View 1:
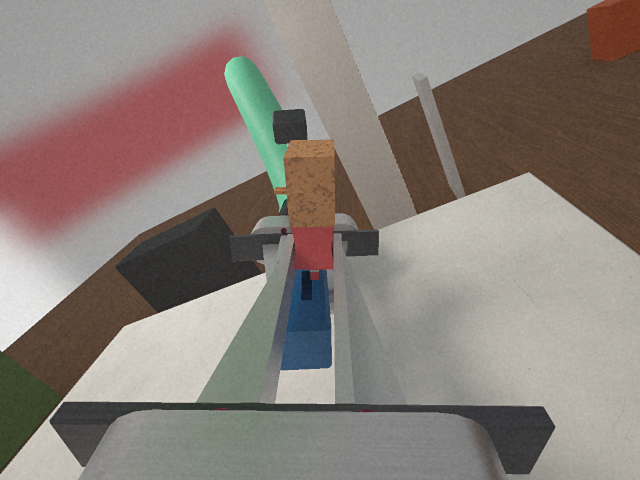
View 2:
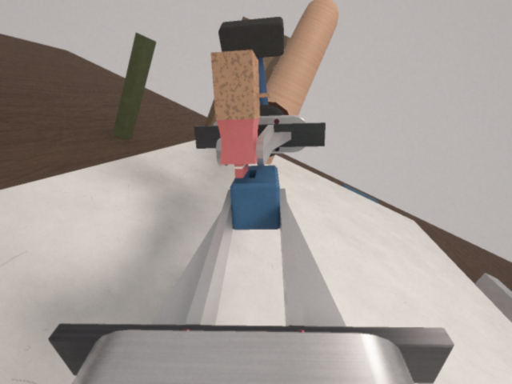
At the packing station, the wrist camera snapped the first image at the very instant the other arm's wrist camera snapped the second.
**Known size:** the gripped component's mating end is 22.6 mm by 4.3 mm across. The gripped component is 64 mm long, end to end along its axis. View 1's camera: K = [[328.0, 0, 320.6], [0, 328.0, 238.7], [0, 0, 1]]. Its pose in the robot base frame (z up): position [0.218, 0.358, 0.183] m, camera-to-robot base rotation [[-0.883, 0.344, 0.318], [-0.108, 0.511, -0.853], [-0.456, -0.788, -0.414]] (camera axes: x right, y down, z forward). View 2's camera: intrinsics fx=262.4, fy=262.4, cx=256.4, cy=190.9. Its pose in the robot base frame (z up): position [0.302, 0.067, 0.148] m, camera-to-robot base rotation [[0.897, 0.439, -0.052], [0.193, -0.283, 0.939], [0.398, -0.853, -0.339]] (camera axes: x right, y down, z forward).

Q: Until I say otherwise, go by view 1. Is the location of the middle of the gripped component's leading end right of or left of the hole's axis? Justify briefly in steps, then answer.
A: Tip at (315, 267), hole at (306, 284)
Gap along the axis ≈ 2.6 mm
Pushed straight in, it lands at (315, 271)
Its miss has a component of 9.9 px right
Scale that way ≈ 1.91 px/mm
Offset = 9.9 / 1.91 = 5.2 mm
Answer: Right
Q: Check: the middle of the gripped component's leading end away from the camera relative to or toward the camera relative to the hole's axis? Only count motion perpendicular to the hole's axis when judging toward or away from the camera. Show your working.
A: View 1: tip at (315, 267), hole at (306, 284)
View 2: tip at (242, 173), hole at (251, 173)
Let g be the gap along the axis, d the offset away from view 1's camera, and s the offset to the right in view 1
s ≈ 5.2 mm
In view 1 it looks 8.8 mm out along the axis: 0.78 g + 0.62 d - 0.01 s = 8.8
In view 2 it looks 0.2 mm out along the axis: 0.98 g - 0.22 d + 0.01 s = 0.2
Solving: g = 2.6 mm, d = 11.0 mm
Answer: Away
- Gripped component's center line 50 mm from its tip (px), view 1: (312, 178)
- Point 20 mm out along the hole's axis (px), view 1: (304, 251)
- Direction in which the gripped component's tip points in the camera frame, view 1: [0.03, 0.86, 0.51]
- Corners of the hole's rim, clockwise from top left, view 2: (249, 170), (256, 169), (254, 178), (246, 178)
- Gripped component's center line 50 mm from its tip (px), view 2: (237, 84)
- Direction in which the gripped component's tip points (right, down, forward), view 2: [0.03, 0.96, 0.28]
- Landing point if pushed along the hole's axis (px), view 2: (242, 178)
